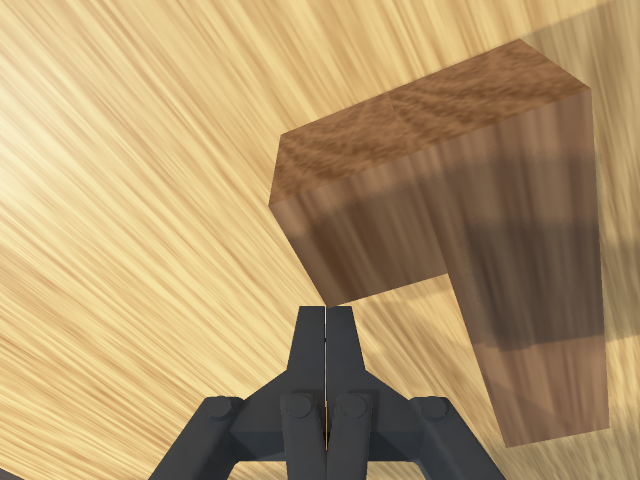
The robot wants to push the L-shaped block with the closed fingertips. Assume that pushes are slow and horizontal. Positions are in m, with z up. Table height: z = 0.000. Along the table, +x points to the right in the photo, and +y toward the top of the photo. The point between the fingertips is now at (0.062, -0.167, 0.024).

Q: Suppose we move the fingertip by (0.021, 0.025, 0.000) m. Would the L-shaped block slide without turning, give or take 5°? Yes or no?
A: No

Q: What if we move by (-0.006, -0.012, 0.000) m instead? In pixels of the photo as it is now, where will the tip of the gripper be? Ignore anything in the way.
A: (303, 352)

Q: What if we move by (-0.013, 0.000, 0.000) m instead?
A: (273, 321)
